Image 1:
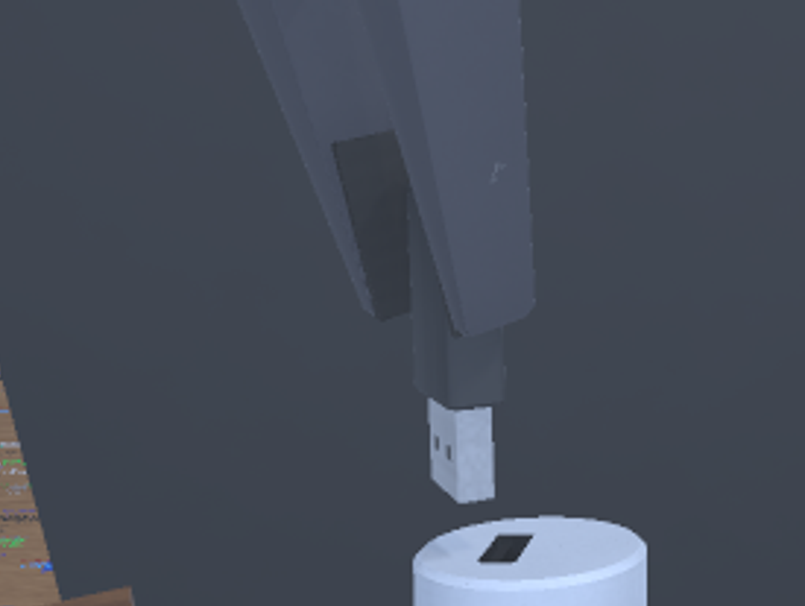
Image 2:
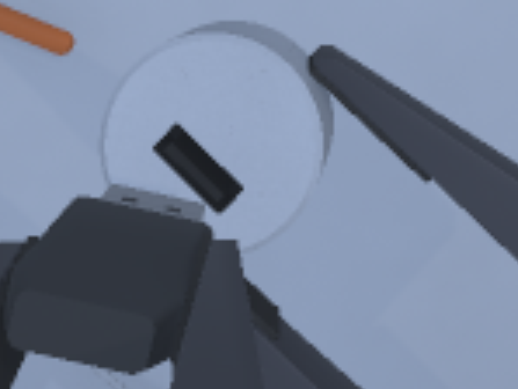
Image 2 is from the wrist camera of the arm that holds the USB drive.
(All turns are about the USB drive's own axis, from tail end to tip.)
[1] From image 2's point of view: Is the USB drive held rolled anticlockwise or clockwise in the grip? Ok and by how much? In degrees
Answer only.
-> Clockwise, 13°
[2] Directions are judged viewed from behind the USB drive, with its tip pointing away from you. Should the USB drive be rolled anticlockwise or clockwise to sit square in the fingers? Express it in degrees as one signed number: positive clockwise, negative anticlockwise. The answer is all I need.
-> -13
